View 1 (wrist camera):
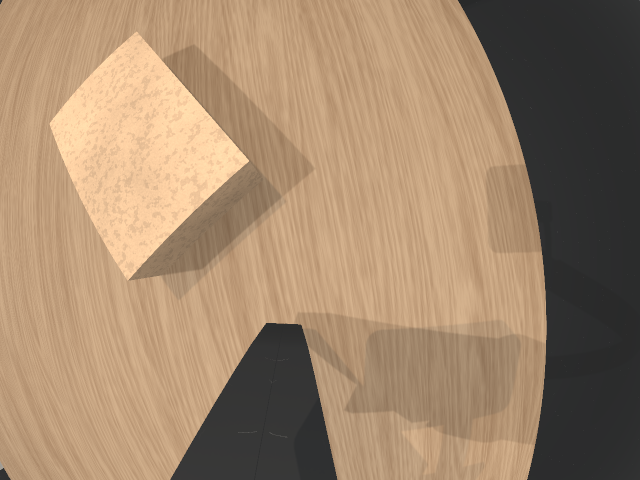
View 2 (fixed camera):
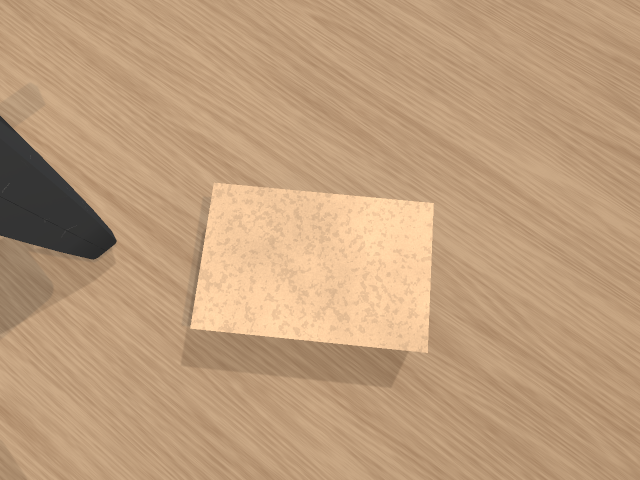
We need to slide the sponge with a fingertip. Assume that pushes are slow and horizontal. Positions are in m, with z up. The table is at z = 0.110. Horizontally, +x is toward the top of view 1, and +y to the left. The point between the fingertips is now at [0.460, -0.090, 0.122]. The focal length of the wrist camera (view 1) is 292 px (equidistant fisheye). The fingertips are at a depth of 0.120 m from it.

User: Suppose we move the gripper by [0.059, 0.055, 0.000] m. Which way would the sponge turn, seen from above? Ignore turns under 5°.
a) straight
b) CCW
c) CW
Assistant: a
